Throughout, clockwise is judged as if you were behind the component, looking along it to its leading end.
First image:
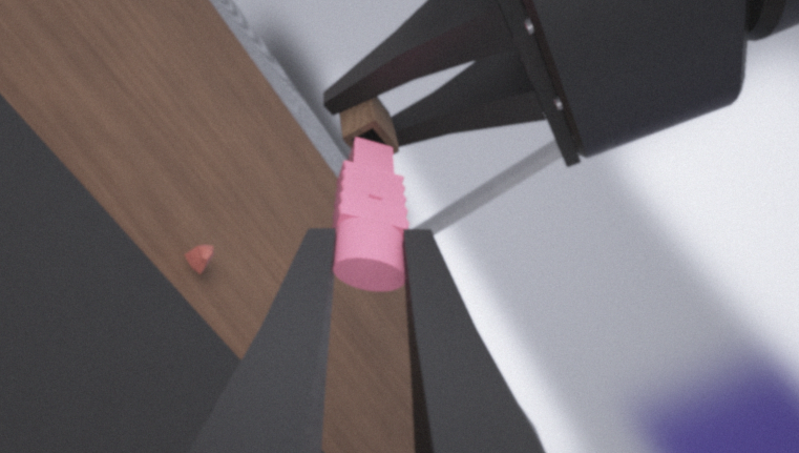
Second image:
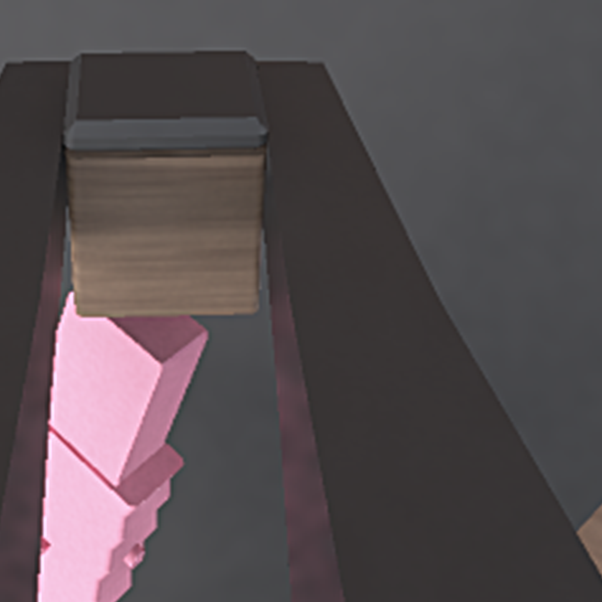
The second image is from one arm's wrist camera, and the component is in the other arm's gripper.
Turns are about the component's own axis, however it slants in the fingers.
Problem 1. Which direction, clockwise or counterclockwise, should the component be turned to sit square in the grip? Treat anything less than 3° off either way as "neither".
Counterclockwise
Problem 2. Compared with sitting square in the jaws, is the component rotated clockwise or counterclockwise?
Clockwise
